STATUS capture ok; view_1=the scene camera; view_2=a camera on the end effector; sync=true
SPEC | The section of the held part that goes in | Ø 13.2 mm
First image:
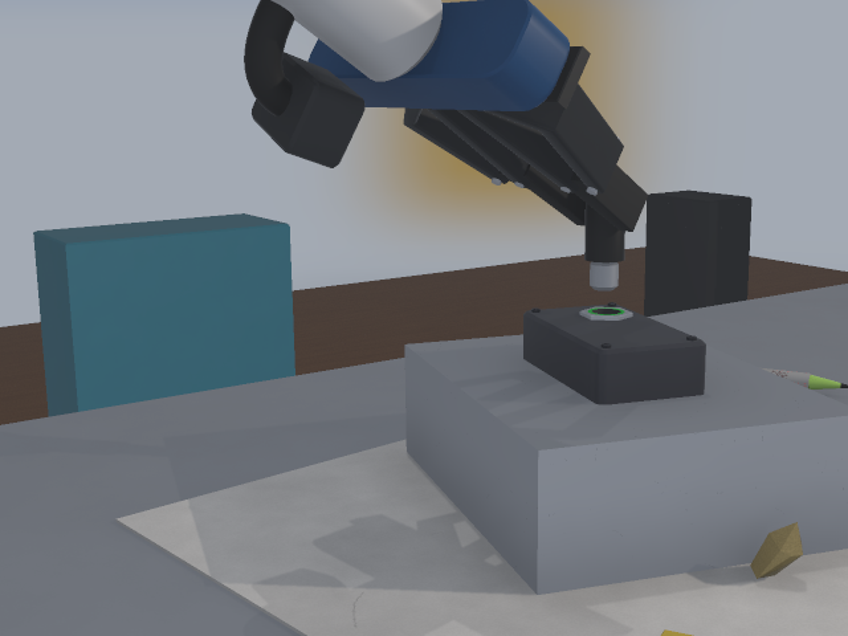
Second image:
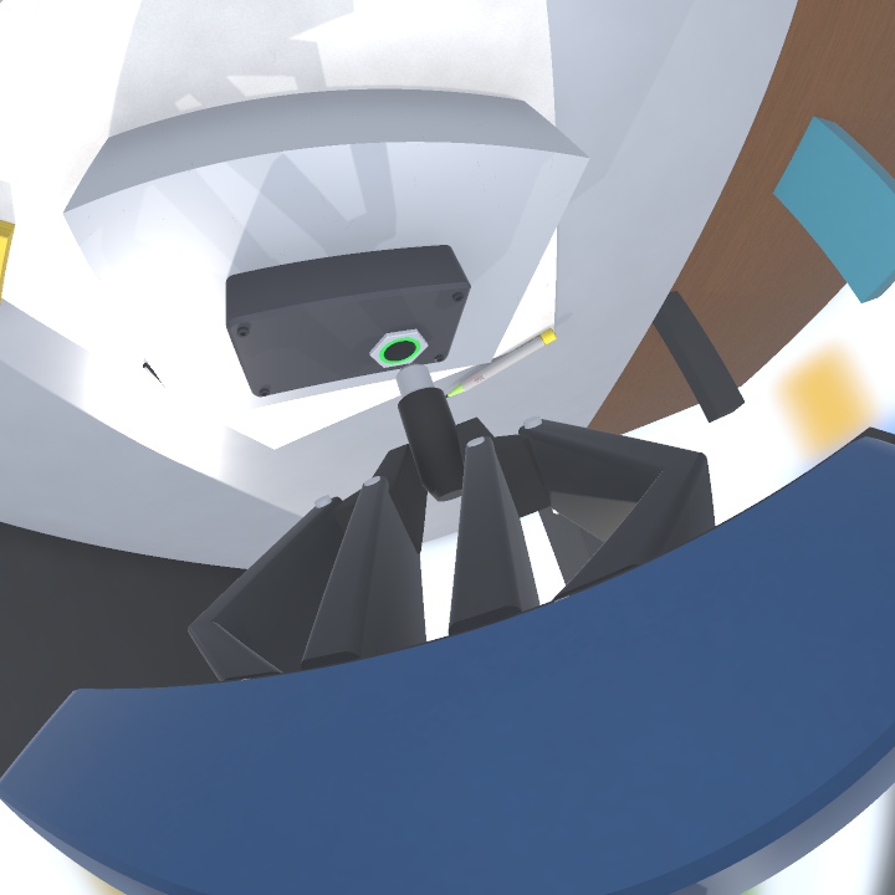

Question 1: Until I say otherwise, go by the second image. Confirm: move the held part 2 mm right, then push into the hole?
Not yet. That move goes the wrong way. Move the held part 2 mm left. Then slide it straight in.
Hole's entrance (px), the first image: [606, 311]
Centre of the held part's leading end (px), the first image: [603, 289]
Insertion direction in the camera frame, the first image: [0.01, 0.98, 0.21]
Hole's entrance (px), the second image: [400, 351]
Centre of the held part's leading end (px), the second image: [410, 370]
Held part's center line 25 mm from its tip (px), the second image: [429, 426]
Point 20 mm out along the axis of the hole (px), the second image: [413, 392]
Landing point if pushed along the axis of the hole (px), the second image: [403, 349]
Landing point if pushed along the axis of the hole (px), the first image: [603, 311]
